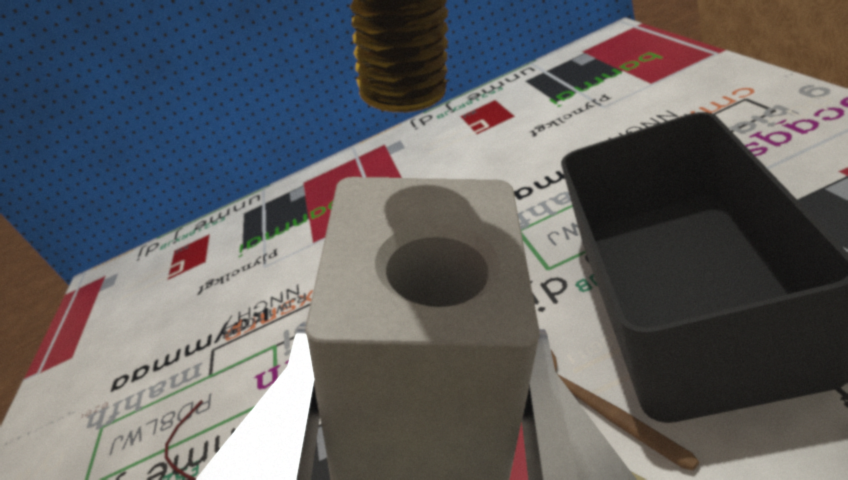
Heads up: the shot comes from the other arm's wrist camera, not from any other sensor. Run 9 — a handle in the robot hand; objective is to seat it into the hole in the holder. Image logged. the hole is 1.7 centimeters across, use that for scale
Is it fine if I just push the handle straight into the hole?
Not yet. Swing the handle's rear end 2.4° away from the camera, pivoting on its tip. Shift the handle 6.3 mm right and 25.3 mm towards the camera. Then slide it straight in.
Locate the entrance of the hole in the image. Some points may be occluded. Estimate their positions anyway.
[437, 261]
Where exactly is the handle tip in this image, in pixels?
[402, 91]
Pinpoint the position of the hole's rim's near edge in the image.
[438, 298]
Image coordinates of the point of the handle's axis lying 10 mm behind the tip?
[400, 37]
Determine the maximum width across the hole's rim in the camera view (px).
104 px
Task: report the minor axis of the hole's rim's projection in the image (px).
69 px
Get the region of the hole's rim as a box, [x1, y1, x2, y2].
[385, 229, 489, 298]
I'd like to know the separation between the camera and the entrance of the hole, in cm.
9.6 cm
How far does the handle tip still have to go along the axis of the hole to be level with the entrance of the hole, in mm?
17.7 mm
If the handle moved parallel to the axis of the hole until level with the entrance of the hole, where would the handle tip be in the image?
[403, 175]
